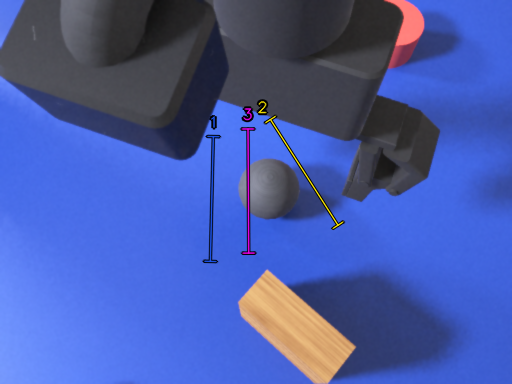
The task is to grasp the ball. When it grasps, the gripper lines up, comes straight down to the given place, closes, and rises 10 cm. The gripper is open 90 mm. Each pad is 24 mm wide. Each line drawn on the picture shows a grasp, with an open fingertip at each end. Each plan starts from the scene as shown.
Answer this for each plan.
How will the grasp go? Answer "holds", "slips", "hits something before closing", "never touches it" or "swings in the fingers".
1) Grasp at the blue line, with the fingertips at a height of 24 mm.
never touches it
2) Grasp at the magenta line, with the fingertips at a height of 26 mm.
hits something before closing
